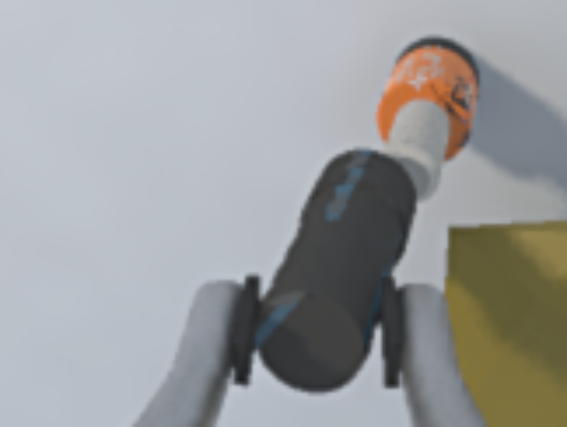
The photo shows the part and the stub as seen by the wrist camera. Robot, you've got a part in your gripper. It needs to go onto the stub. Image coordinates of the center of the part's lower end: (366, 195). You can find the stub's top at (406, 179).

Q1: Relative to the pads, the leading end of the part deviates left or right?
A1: right
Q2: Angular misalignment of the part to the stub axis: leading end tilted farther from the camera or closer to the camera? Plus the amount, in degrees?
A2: 1° farther
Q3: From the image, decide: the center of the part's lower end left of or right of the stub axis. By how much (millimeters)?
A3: 5 mm left
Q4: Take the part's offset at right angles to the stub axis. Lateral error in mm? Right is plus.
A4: -5 mm
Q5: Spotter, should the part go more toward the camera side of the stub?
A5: Yes
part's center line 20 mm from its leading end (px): (342, 258)
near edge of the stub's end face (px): (413, 159)
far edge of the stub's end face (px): (400, 198)
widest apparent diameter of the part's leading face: 103 px
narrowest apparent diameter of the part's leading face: 91 px
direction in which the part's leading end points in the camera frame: [0.21, -0.22, 0.95]
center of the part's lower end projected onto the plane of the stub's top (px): (371, 184)
